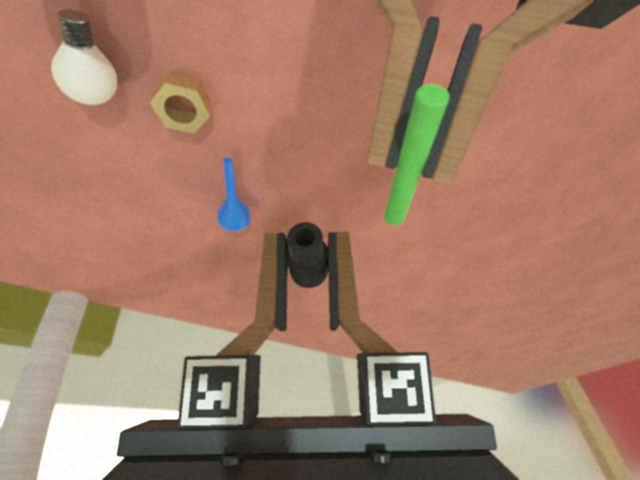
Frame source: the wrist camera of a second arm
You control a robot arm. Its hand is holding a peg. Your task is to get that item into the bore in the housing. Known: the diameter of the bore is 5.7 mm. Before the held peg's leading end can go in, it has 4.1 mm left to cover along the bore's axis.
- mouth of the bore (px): (304, 236)
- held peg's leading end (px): (393, 217)
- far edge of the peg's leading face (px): (394, 209)
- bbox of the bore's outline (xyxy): [294, 227, 315, 245]
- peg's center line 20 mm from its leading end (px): (409, 168)
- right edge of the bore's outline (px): (314, 237)
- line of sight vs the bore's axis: 29°
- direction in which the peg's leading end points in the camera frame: [0.03, 0.47, 0.88]
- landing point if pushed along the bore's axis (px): (391, 225)

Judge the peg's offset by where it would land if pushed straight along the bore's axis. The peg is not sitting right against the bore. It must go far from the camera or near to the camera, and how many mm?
Near to the camera, by 6.6 mm.

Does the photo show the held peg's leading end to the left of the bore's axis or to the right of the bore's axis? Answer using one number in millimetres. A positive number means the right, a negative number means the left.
23.7

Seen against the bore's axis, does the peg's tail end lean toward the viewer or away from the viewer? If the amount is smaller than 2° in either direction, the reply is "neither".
neither

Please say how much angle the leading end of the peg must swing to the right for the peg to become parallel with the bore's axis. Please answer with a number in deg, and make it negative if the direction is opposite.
0
